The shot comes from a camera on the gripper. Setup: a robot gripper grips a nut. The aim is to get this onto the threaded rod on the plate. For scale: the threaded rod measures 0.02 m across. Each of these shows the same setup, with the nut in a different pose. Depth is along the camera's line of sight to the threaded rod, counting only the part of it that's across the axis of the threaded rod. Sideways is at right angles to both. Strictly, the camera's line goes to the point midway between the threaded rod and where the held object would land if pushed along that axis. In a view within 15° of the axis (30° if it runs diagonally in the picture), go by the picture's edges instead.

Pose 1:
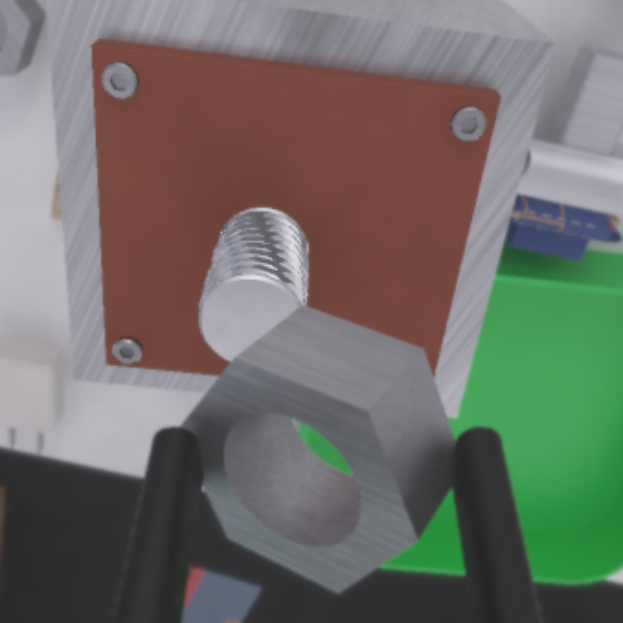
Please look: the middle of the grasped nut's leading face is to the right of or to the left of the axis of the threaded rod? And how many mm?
16.7 mm right
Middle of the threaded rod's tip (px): [251, 324]
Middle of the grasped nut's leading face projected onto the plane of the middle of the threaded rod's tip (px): [344, 318]
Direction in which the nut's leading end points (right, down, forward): [0.48, -0.46, 0.75]

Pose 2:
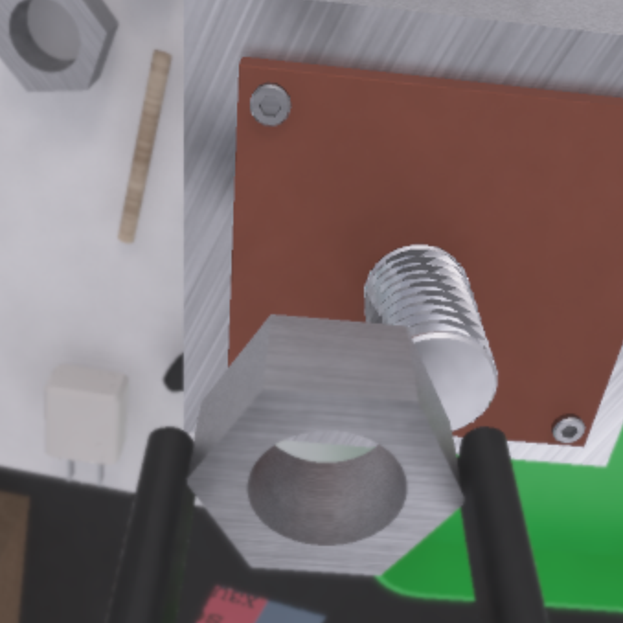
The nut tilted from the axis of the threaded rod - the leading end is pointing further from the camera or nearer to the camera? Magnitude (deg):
2° nearer
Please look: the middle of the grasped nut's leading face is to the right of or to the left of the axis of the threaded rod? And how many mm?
16.7 mm left
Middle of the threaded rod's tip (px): [435, 387]
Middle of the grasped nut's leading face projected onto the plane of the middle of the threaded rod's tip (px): [326, 387]
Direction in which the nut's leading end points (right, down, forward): [0.00, -0.60, 0.80]

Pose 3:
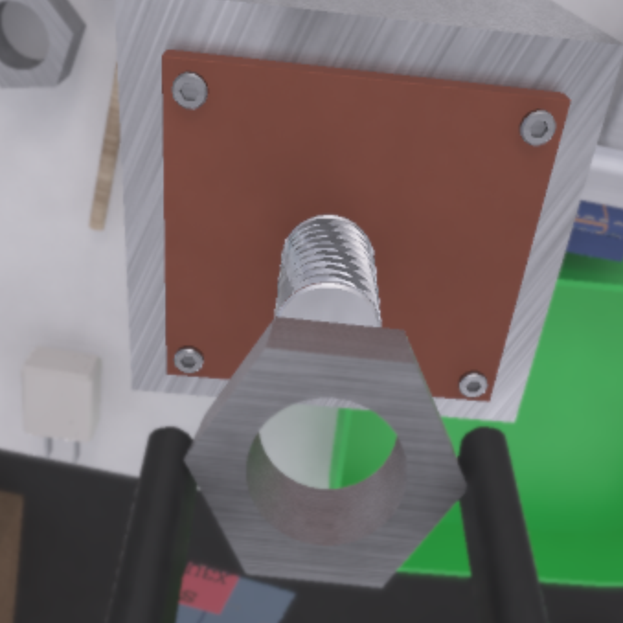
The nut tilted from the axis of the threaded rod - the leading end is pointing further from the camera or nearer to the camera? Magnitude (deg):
16° further
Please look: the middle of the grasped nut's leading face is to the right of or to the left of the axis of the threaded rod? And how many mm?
0.0 mm
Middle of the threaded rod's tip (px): [327, 332]
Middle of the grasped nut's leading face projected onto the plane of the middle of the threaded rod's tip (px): [327, 332]
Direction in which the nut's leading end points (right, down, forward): [0.01, -0.31, 0.95]

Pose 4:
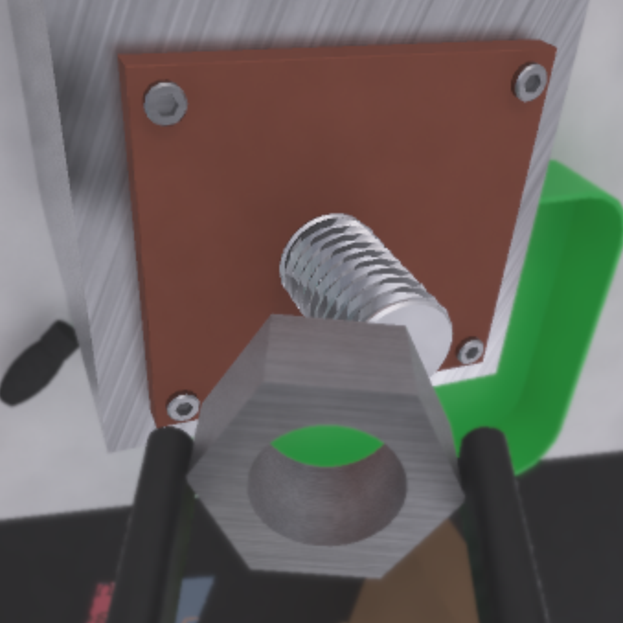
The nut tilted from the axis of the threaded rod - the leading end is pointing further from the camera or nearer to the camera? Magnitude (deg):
16° further
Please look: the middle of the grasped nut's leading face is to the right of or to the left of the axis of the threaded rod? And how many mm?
14.8 mm left
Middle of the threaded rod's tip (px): [401, 352]
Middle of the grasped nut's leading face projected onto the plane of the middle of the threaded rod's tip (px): [306, 379]
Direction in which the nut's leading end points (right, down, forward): [0.00, -0.56, 0.83]

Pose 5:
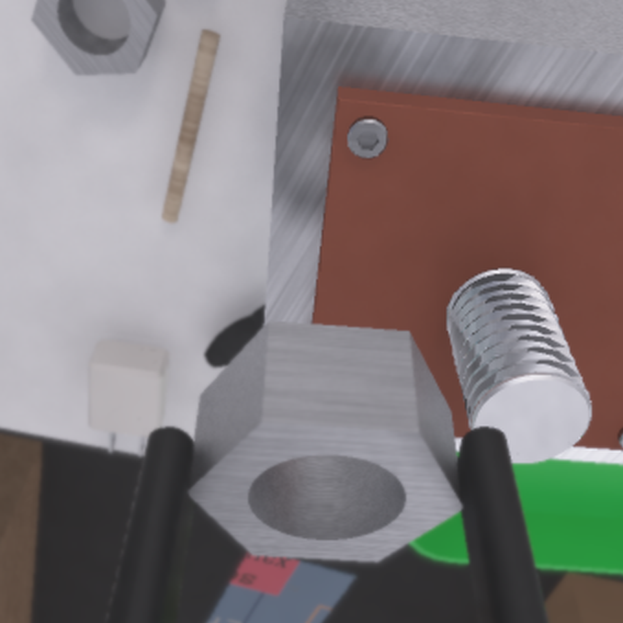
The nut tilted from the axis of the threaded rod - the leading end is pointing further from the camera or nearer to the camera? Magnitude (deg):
10° nearer
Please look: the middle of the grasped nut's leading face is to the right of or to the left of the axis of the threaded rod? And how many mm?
30.1 mm left
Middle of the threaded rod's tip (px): [531, 423]
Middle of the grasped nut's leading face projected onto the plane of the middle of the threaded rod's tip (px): [327, 376]
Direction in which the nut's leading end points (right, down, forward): [0.00, -0.76, 0.65]

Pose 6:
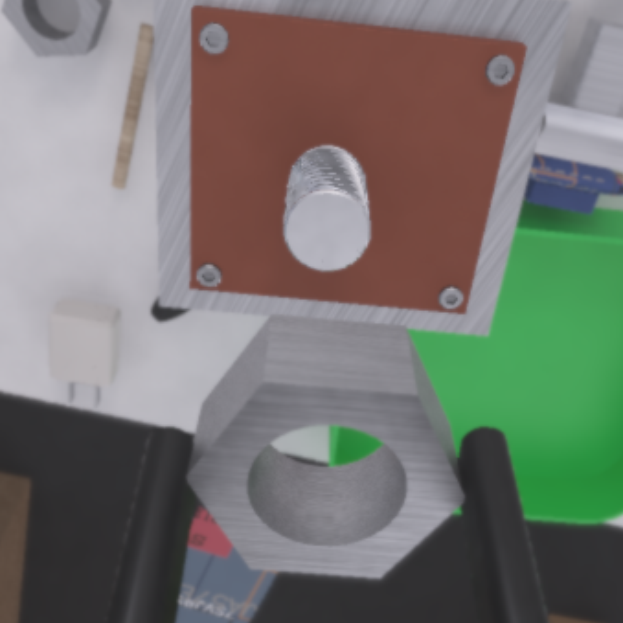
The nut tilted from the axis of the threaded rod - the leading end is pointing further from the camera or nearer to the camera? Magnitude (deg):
0°
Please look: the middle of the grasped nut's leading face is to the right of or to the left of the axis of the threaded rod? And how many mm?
0.0 mm
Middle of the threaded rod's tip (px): [327, 232]
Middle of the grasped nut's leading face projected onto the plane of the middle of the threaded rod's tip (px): [327, 232]
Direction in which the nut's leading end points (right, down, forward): [0.00, -0.56, 0.83]

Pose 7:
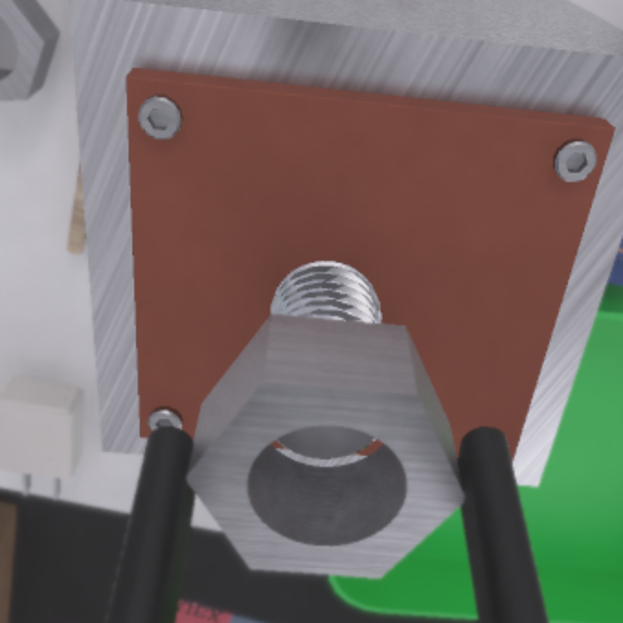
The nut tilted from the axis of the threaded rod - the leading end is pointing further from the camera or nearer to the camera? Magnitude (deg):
0°
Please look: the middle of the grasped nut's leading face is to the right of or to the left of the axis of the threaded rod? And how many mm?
0.3 mm right
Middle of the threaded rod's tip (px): [325, 411]
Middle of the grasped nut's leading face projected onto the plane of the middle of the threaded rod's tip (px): [326, 411]
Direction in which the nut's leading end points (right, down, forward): [0.00, -0.56, 0.83]

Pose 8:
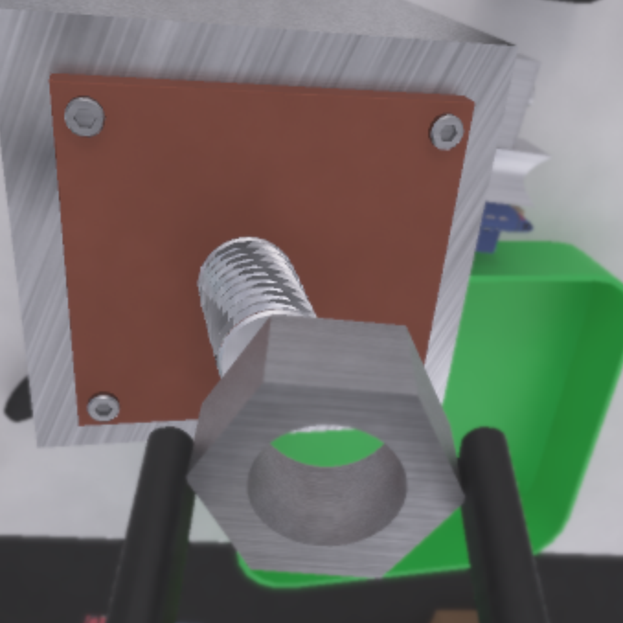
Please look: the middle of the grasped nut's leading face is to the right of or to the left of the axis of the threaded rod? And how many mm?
4.9 mm right
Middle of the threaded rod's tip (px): [274, 361]
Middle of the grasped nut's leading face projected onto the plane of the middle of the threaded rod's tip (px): [299, 346]
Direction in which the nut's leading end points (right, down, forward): [0.00, -0.56, 0.83]
